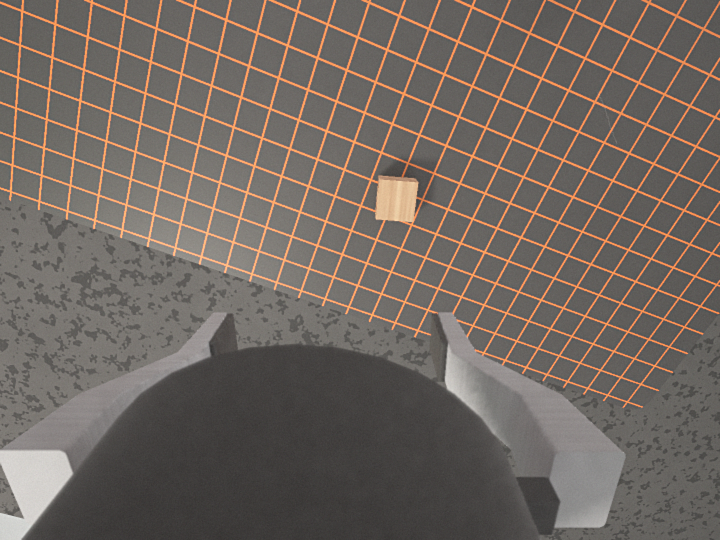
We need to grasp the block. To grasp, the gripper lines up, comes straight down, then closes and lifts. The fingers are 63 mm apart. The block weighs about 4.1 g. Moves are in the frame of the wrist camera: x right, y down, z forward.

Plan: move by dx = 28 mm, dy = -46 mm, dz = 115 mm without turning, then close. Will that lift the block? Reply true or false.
false

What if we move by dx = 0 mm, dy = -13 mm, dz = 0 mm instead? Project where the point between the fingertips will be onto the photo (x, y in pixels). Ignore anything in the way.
(333, 291)

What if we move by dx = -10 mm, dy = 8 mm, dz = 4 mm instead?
(304, 354)

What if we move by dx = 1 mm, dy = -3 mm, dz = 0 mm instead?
(336, 322)

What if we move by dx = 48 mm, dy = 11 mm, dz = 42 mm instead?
(453, 342)
